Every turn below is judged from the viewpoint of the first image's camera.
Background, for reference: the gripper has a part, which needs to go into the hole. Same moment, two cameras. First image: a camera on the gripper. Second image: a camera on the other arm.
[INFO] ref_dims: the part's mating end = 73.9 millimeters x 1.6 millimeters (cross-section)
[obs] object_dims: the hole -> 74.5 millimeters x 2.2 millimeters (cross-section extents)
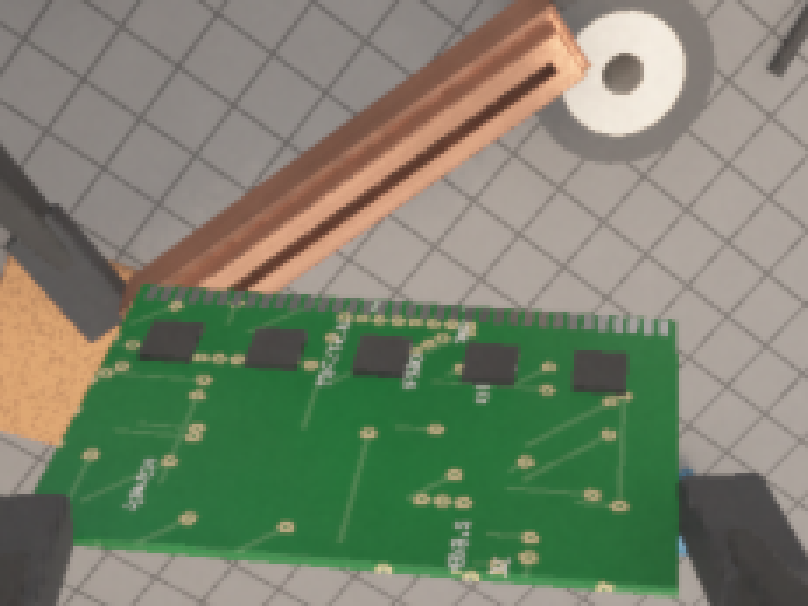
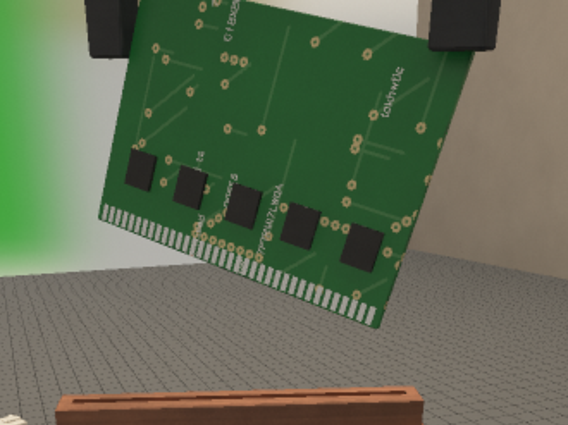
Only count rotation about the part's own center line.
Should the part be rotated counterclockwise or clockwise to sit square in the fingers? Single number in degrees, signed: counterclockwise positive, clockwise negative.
-2
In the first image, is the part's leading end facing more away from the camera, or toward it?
away
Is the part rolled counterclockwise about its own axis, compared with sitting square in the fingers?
yes
